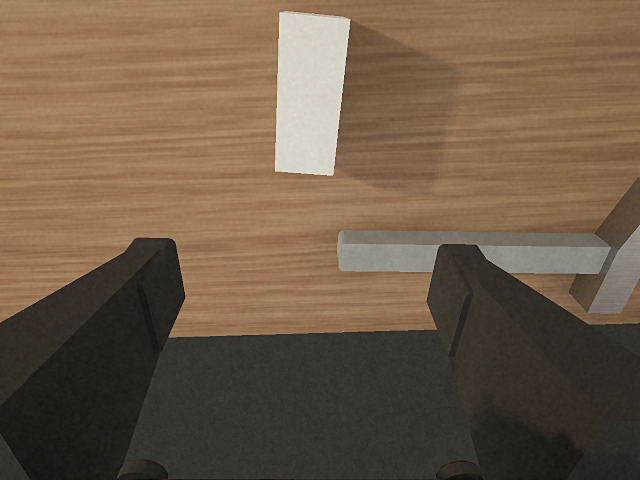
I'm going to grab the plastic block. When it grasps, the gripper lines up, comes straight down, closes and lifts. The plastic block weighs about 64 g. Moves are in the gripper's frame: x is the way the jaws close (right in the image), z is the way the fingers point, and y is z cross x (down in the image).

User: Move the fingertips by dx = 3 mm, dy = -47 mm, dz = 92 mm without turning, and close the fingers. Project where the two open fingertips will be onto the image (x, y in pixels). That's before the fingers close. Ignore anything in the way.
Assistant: [236, 42] and [400, 48]

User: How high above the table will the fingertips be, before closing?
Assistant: 35 mm

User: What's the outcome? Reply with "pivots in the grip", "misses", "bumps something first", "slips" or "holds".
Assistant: holds

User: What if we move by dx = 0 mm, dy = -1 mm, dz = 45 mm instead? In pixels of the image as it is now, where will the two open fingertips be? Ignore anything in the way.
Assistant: [216, 196] and [400, 200]

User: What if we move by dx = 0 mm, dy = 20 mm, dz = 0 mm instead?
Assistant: [191, 326] and [419, 329]
